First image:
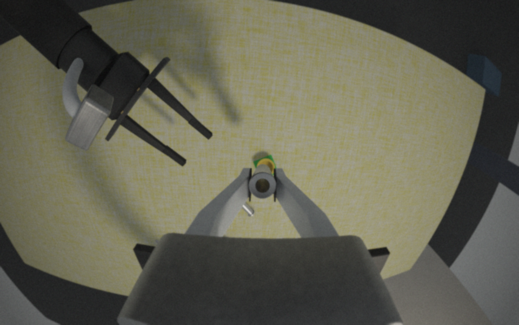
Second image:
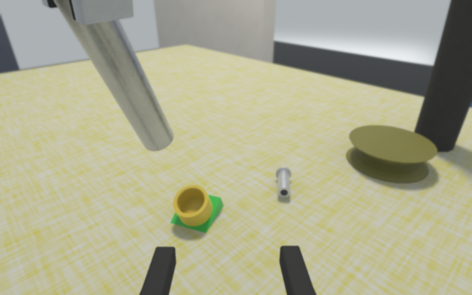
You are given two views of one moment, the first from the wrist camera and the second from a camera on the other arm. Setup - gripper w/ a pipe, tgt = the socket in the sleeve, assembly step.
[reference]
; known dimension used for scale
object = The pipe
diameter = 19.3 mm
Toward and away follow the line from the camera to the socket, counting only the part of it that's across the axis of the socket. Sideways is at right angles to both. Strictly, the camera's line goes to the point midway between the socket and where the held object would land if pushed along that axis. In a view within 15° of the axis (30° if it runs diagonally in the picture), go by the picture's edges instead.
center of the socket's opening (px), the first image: (265, 167)
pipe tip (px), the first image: (262, 171)
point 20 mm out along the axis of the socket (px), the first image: (266, 168)
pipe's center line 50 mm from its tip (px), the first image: (262, 175)
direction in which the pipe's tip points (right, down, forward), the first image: [0.02, -0.03, 1.00]
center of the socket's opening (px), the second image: (190, 200)
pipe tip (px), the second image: (158, 138)
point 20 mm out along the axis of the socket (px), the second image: (183, 188)
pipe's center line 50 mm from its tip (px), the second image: (122, 73)
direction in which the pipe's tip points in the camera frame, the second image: [0.15, 0.62, 0.77]
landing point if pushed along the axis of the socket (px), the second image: (194, 204)
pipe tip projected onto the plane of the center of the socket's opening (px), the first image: (262, 167)

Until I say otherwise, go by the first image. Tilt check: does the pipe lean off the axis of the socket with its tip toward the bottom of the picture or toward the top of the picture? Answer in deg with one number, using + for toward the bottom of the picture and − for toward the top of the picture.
0
